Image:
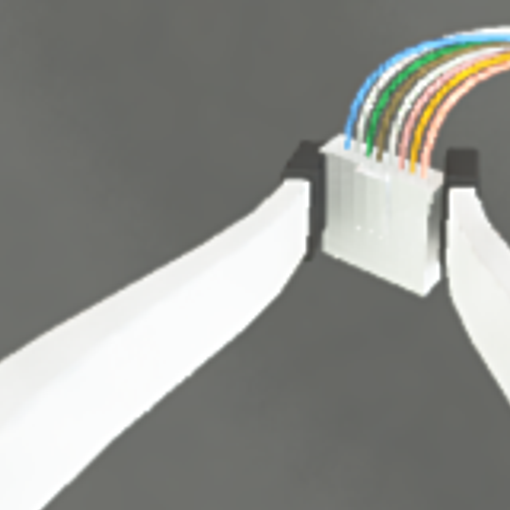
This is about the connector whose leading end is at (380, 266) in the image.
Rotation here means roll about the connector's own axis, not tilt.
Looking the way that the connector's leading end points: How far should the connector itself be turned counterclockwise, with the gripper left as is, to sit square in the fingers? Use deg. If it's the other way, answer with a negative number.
29
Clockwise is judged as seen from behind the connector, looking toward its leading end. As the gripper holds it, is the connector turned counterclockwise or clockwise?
Clockwise
